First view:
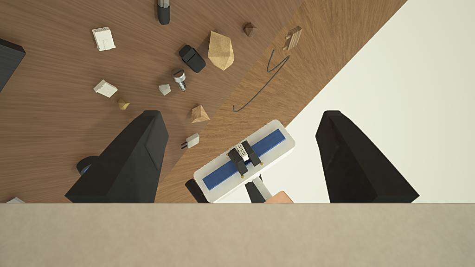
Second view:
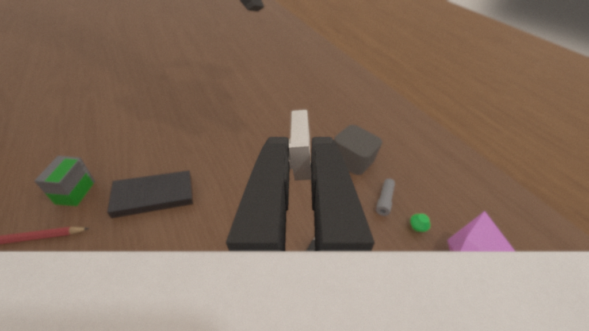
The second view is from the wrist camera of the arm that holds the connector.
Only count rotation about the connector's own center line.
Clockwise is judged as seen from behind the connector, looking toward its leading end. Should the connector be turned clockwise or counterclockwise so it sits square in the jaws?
clockwise

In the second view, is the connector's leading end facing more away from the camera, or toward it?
away
